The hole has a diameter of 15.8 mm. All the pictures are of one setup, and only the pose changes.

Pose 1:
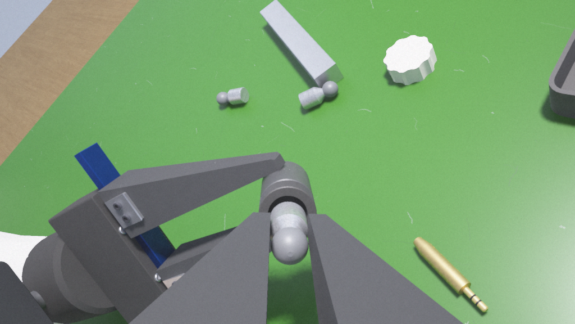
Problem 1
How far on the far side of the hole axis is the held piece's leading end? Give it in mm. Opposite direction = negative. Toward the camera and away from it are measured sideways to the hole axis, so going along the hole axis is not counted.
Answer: 0.0

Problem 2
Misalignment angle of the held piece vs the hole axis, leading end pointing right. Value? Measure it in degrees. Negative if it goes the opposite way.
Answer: 0

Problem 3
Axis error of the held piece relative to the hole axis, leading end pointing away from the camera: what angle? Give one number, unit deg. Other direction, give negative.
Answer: 0
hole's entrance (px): (287, 214)
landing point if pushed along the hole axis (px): (287, 214)

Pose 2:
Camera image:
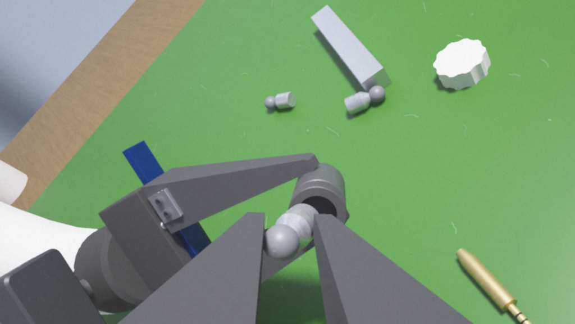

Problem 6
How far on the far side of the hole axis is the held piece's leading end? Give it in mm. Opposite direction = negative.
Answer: 1.9

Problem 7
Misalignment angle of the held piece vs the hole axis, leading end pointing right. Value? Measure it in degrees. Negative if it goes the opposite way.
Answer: 14

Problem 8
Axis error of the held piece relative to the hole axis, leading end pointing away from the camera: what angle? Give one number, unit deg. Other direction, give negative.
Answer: 0
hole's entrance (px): (316, 215)
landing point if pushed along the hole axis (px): (304, 217)

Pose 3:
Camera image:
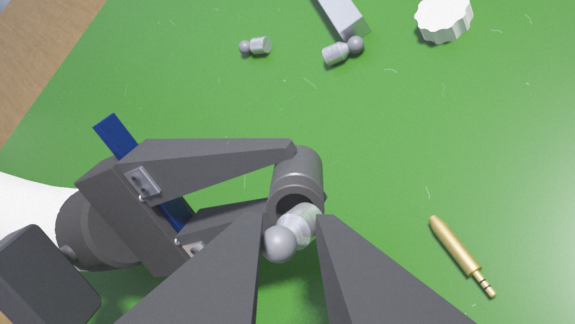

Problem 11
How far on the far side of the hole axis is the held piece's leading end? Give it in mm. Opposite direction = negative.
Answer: 0.2

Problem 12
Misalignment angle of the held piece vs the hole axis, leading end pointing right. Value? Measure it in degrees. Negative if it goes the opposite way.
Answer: 24

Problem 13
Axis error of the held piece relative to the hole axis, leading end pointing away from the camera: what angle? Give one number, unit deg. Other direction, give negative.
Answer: 10
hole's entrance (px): (295, 210)
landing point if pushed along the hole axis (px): (308, 211)

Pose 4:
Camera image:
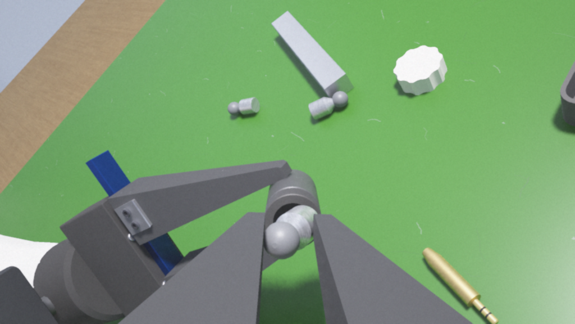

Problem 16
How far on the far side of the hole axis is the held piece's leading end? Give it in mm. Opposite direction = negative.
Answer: -1.2

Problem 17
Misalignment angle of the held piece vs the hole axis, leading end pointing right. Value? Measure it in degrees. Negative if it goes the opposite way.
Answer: 19

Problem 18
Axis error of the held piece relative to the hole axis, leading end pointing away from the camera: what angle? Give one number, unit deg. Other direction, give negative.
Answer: 7
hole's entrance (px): (292, 222)
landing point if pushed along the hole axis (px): (303, 218)

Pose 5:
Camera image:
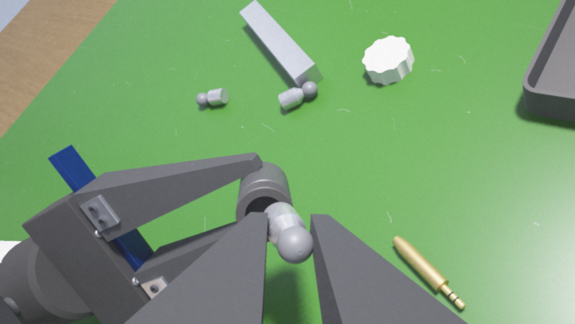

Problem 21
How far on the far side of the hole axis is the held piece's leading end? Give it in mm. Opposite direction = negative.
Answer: 0.5

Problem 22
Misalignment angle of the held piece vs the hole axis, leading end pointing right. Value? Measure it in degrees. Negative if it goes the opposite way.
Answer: -10
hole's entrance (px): (264, 215)
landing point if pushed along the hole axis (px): (278, 215)
